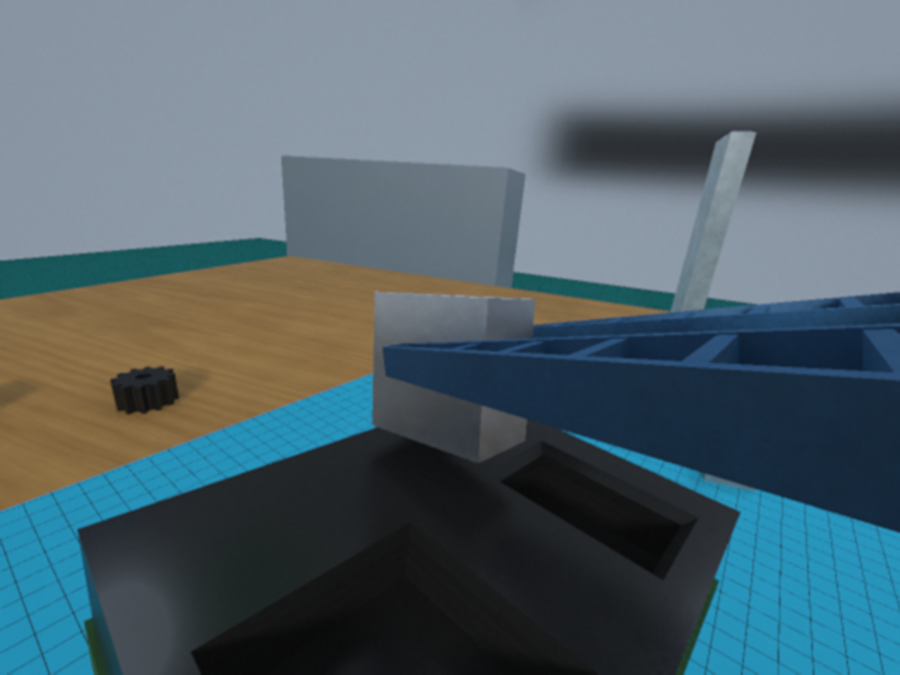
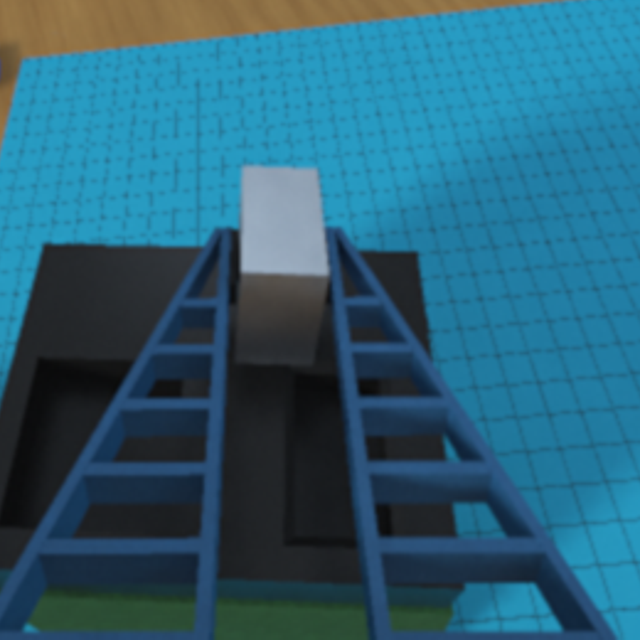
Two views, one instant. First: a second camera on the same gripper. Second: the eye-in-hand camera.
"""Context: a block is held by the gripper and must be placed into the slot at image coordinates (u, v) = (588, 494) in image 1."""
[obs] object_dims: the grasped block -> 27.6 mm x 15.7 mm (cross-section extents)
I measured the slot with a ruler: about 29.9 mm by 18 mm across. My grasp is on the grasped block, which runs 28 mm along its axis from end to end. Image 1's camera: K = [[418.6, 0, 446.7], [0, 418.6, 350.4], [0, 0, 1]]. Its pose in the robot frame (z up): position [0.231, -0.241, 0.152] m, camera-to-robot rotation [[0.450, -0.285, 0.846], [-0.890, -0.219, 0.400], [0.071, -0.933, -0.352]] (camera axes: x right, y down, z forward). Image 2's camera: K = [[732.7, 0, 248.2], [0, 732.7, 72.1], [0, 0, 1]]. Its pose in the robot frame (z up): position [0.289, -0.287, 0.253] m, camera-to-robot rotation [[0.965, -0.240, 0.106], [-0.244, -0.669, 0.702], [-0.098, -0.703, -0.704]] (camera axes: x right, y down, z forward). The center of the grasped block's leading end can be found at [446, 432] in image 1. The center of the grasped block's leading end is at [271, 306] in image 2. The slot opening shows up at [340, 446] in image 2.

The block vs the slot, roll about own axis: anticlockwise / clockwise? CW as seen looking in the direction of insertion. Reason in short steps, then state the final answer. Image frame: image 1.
Across its leading end, its midline runs from [399, 417] to [503, 451]
Matched to the slot, that would run from [400, 417] to [502, 452]
So it's rolled about 2° anticlockwise
=> Anticlockwise

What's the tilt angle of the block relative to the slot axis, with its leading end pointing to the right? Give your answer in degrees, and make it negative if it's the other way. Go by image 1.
7

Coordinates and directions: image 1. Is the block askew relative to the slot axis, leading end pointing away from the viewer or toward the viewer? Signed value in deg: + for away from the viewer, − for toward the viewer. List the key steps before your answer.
If it were straight, the block would be seen about 62° from end-on
It's seen about 71° from end-on
Its tail end leans 71 - 62 = 9° away from the viewer, so its leading end points toward the viewer
=> -9
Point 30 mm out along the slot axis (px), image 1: [627, 346]
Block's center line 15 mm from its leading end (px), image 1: [449, 360]
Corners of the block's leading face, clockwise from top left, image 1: [371, 425], [423, 411], [525, 441], [478, 463]
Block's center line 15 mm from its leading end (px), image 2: [277, 260]
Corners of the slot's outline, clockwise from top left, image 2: [293, 369], [380, 371], [394, 537], [294, 533]
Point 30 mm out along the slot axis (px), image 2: [352, 385]
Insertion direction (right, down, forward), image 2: [0.02, 0.70, 0.71]
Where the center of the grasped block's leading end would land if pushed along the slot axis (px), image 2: [271, 318]
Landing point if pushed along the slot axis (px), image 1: [442, 457]
